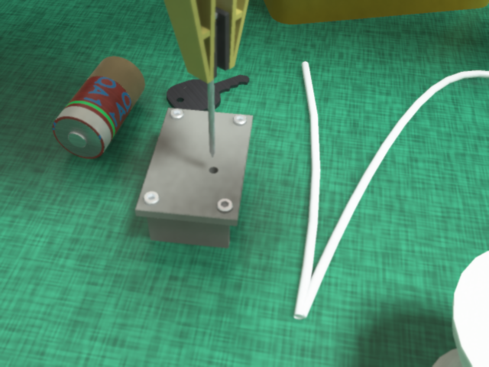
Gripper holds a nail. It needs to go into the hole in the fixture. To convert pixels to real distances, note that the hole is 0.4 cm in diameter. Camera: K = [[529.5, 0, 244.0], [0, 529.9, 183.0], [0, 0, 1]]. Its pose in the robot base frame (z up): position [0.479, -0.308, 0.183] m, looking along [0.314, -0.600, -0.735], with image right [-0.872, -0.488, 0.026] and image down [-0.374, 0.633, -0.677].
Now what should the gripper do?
It's lined up and straight, so guide it straight in.
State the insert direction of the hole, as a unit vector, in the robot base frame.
[0.00, 0.00, -1.00]
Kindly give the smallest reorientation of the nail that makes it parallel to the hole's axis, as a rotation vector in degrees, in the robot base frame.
[0, 0, 0]
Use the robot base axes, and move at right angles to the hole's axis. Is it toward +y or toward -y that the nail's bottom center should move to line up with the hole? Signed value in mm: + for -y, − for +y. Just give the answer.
0
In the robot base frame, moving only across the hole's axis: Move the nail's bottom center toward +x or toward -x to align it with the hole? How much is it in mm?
0 mm
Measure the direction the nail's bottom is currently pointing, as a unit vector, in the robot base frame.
[0.00, 0.00, -1.00]
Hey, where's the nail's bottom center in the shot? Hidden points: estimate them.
x=212, y=157
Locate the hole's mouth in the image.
x=213, y=170
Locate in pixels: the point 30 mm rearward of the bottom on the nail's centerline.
x=211, y=99
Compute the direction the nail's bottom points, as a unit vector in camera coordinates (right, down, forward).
[-0.03, 0.68, 0.73]
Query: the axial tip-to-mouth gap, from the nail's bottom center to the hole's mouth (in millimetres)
7 mm
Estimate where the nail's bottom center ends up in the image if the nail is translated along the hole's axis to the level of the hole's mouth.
x=212, y=169
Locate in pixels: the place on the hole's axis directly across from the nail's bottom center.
x=213, y=158
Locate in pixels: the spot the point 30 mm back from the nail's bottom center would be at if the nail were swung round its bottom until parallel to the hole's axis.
x=211, y=99
